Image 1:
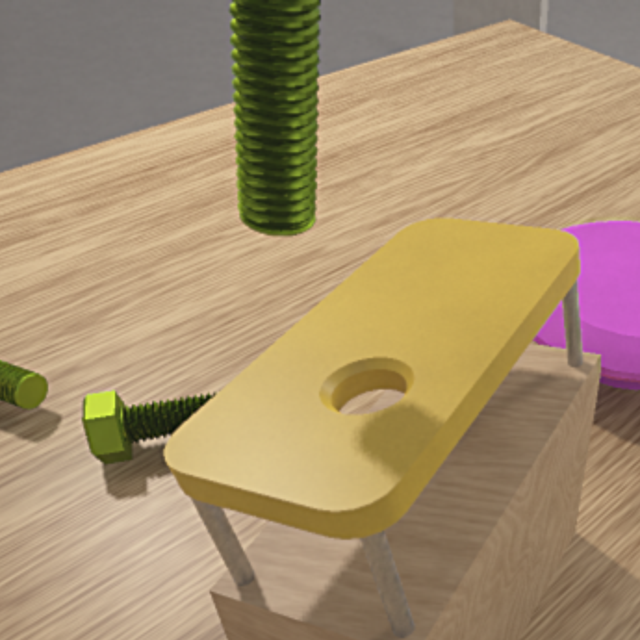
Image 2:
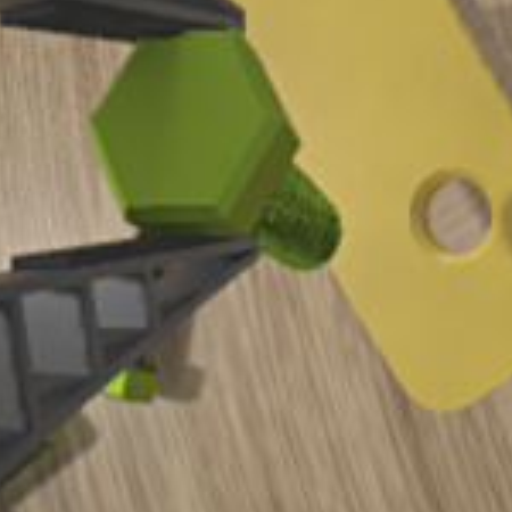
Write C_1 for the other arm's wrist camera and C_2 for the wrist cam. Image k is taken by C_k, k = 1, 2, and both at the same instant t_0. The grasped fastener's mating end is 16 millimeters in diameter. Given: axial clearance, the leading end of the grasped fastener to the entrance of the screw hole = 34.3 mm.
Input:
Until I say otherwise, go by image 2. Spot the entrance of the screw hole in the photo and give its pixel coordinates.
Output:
[453, 216]

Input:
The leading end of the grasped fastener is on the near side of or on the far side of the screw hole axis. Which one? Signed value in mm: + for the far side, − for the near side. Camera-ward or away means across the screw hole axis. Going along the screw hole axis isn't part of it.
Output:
20.1

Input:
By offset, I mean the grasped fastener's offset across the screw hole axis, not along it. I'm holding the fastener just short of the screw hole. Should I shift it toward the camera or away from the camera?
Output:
I should shift it toward the camera.

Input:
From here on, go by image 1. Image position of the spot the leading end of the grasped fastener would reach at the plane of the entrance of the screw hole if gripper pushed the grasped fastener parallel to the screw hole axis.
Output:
[321, 351]

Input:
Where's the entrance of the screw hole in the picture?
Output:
[367, 384]

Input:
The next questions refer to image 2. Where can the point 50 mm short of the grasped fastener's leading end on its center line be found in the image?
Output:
[226, 164]

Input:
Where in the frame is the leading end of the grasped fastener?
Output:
[305, 232]

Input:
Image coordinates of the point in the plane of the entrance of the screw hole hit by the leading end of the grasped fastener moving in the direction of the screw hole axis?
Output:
[372, 228]

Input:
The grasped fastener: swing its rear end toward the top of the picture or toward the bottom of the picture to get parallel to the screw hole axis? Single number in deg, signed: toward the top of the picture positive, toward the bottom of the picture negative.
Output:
-12

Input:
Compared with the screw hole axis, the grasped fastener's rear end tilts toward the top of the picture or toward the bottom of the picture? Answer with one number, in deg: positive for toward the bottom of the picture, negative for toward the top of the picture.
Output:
-12

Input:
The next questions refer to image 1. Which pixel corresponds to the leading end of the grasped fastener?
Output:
[277, 218]

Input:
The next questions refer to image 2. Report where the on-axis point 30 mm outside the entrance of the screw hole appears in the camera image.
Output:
[405, 218]

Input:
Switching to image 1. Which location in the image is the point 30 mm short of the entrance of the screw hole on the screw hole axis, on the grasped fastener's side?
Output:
[332, 265]

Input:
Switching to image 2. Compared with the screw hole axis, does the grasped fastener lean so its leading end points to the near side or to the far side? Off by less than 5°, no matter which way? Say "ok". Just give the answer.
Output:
far side

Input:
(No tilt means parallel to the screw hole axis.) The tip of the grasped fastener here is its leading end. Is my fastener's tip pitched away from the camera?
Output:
Yes.

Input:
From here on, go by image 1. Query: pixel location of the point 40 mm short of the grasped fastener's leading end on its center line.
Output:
[275, 19]

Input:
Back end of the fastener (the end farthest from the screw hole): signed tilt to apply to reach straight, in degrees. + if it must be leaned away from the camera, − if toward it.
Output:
9°
